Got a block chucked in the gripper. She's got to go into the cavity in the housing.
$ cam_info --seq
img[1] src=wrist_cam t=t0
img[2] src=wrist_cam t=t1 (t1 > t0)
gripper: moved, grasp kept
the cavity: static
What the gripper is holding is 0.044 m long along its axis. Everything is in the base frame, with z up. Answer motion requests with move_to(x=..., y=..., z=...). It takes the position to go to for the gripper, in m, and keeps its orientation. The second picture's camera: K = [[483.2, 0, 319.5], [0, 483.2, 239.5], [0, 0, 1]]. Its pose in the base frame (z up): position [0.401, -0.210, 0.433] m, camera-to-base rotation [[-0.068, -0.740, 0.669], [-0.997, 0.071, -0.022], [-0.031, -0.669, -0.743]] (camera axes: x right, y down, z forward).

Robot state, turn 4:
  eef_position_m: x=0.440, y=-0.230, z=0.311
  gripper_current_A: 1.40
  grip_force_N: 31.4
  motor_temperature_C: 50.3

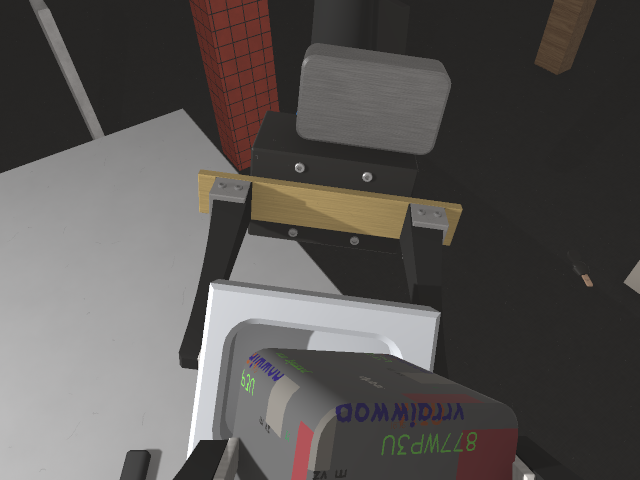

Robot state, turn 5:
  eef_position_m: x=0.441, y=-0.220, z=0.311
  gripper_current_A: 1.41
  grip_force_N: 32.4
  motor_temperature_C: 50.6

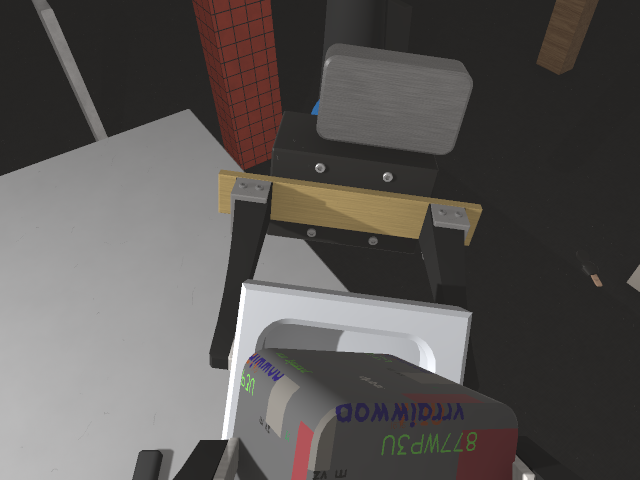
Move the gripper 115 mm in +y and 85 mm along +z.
move_to(x=0.441, y=-0.105, z=0.396)
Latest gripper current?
1.41 A
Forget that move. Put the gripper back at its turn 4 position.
move_to(x=0.440, y=-0.230, z=0.311)
